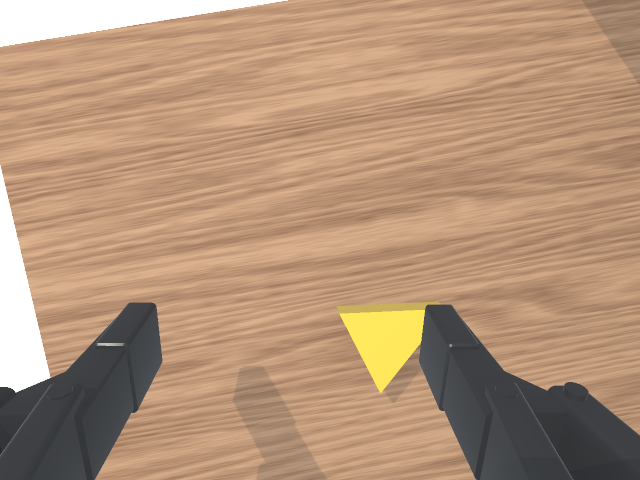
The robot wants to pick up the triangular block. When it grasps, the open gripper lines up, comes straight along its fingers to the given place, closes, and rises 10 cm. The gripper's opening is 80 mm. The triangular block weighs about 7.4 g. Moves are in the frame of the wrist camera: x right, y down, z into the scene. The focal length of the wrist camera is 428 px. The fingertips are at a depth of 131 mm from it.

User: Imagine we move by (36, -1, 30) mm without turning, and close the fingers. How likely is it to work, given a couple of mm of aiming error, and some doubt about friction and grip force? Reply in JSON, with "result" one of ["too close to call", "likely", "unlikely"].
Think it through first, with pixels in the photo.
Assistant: Open fingertips: (286, 312) and (497, 313)
Their height above the table: 14 mm
Way in: clear.
The fingers overlap it by 1 mm from their tips.
They meet a corner or a slope.
That's too steep for friction to hold.
Answer: {"result": "unlikely"}
